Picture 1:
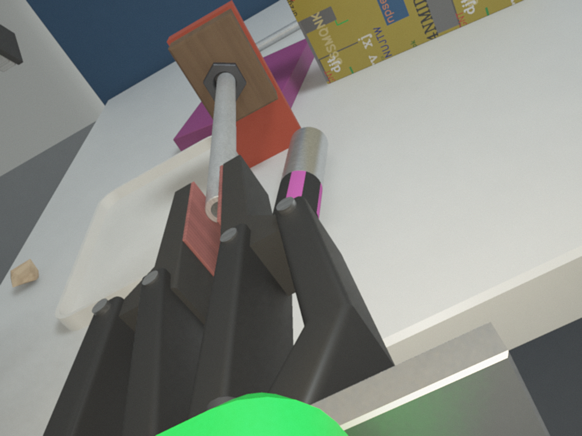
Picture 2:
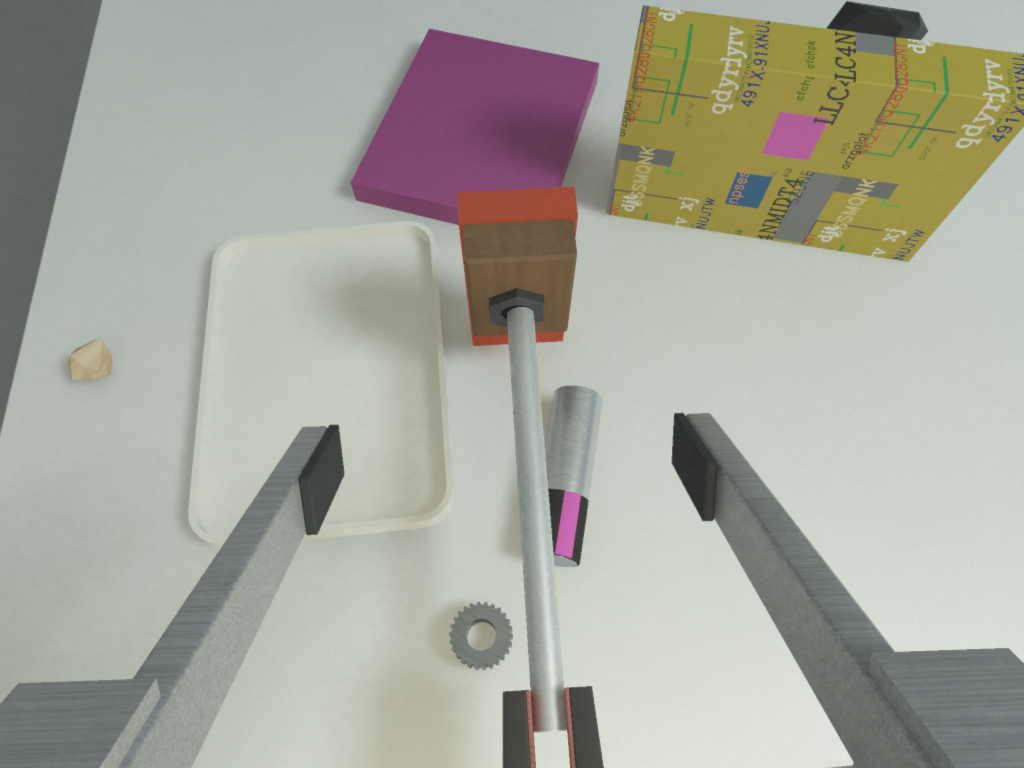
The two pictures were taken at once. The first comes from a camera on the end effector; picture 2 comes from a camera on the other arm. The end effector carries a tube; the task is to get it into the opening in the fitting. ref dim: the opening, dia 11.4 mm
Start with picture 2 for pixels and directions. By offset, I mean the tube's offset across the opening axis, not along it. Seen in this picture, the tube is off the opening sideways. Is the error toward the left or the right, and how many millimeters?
Toward the right, 1.2 mm

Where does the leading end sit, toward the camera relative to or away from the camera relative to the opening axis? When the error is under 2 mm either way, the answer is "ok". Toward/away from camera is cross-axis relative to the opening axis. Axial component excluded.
ok
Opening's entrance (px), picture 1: [224, 83]
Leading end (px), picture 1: [226, 81]
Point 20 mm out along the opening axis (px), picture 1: [224, 95]
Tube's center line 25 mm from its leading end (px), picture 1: [225, 96]
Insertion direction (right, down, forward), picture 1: [-0.09, -0.51, 0.85]
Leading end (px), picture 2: [520, 314]
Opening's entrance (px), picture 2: [517, 314]
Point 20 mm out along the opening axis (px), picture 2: [520, 362]
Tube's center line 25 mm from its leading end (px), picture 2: [524, 374]
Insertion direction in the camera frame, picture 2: [-0.05, -0.90, 0.43]
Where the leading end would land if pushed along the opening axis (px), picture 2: [520, 313]
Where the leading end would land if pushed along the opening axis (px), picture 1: [226, 81]

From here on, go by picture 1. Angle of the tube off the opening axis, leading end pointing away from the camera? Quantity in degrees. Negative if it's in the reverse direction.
0
